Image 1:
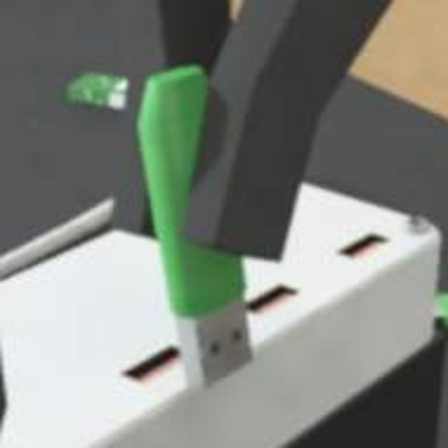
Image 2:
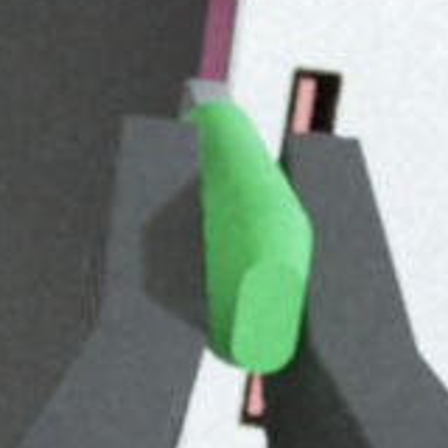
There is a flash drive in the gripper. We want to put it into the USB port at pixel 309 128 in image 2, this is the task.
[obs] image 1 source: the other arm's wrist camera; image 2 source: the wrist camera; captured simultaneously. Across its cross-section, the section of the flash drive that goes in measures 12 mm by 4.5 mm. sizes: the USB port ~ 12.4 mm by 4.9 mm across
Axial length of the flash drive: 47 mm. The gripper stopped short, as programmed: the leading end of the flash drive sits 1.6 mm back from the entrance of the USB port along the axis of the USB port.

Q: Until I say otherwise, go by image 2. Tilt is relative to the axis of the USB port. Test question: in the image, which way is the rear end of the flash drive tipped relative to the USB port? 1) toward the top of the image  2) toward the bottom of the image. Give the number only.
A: 2
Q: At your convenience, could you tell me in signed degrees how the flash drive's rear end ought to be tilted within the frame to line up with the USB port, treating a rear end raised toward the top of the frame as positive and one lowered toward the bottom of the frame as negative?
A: +2°
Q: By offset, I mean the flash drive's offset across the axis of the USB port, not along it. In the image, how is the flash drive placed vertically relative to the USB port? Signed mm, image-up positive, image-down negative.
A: -0.7 mm
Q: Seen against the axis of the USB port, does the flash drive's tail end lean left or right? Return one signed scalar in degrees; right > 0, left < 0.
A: +9
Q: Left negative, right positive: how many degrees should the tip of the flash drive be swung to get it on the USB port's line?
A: 9°
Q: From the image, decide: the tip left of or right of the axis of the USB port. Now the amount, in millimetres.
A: left, 11.7 mm
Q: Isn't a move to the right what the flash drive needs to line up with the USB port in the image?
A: Yes
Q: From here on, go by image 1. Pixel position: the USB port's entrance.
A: [157, 363]
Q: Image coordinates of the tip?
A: [220, 372]
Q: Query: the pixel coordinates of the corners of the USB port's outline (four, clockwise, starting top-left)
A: [119, 374], [171, 344], [194, 353], [142, 383]
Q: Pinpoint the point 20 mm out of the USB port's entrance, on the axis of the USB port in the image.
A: [151, 251]
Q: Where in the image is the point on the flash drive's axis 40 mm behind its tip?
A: [182, 121]
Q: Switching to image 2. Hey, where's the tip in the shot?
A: [198, 135]
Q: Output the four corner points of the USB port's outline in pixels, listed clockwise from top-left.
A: [295, 67], [342, 73], [323, 186], [277, 180]
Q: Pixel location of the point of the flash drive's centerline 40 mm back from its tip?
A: [254, 281]
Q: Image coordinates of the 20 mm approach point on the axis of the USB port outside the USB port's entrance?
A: [315, 182]
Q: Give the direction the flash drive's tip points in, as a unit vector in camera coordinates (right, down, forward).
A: [-0.06, -0.37, 0.93]
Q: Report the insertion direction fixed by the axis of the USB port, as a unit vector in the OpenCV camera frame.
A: [0.10, -0.34, 0.94]
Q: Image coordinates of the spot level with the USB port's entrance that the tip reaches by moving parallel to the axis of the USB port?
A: [199, 131]
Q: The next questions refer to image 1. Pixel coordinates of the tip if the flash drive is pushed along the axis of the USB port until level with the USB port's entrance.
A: [220, 381]
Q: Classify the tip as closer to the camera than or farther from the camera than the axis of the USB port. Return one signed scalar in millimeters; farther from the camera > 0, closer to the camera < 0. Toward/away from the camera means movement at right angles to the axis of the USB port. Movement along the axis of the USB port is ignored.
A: -6.2
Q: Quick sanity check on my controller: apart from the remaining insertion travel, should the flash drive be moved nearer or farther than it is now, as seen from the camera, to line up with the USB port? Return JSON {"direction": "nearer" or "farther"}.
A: {"direction": "farther"}
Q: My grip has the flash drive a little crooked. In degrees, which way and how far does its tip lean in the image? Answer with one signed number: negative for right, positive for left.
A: -7°
